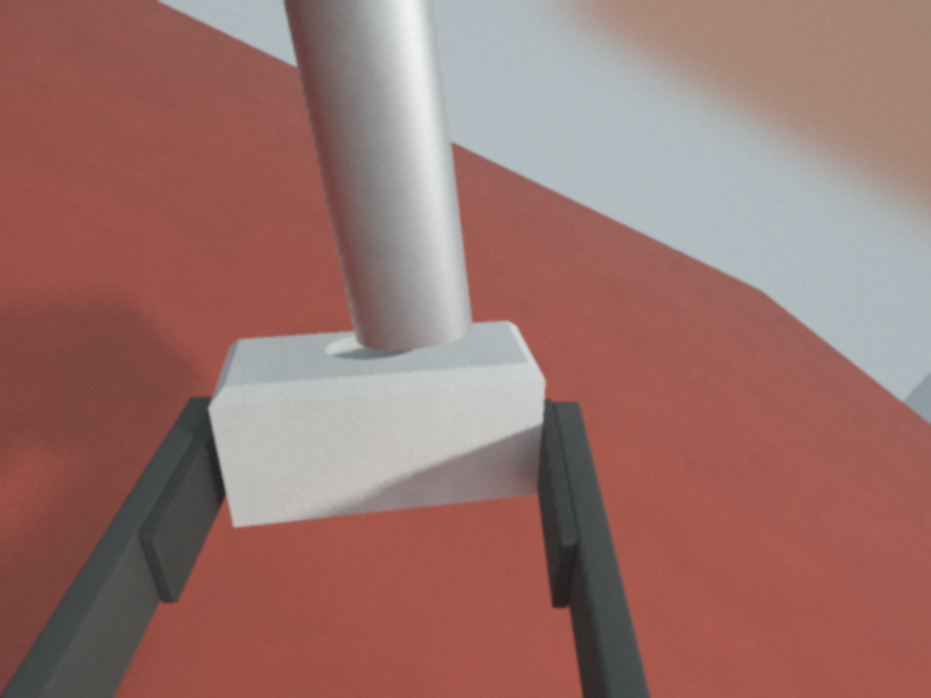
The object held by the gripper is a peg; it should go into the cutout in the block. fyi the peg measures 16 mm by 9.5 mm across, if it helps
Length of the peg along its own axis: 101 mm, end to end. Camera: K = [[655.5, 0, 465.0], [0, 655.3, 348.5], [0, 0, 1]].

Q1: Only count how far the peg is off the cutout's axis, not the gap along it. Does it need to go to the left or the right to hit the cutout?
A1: left
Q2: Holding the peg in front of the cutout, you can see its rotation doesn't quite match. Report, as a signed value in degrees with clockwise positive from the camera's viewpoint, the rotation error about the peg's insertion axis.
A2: +10 degrees
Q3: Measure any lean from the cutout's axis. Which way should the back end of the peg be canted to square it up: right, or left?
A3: It should be canted right.
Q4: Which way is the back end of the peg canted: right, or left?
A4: It's canted left.
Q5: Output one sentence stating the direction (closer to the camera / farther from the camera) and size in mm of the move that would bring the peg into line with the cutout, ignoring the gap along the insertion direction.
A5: Move it 22.9 mm farther from the camera.
